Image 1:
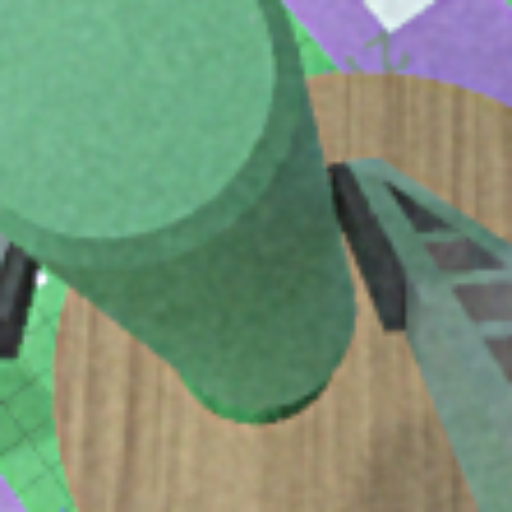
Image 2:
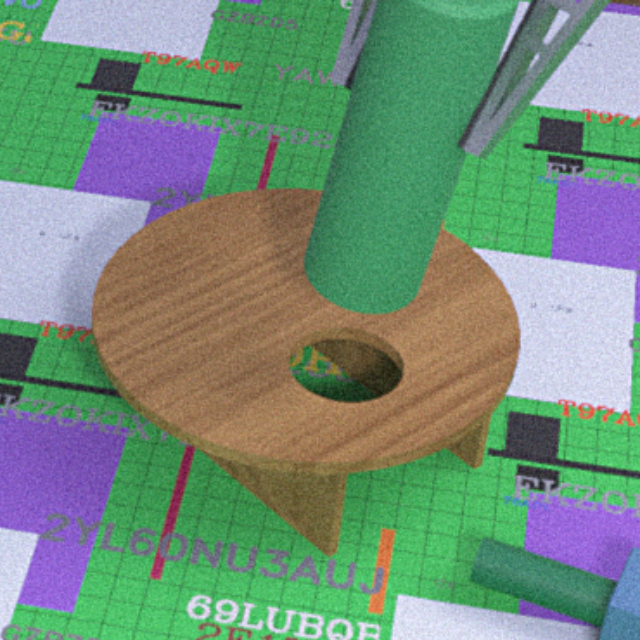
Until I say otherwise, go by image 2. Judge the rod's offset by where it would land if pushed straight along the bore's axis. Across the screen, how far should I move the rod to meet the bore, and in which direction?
0.9 mm to the left
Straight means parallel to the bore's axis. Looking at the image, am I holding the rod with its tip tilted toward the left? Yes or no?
Yes
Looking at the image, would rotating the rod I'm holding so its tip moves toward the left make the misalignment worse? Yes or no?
Yes
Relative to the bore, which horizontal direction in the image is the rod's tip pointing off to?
Left
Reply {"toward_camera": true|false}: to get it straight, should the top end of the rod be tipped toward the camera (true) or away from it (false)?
{"toward_camera": false}
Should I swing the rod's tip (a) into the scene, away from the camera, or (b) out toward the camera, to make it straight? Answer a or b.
b
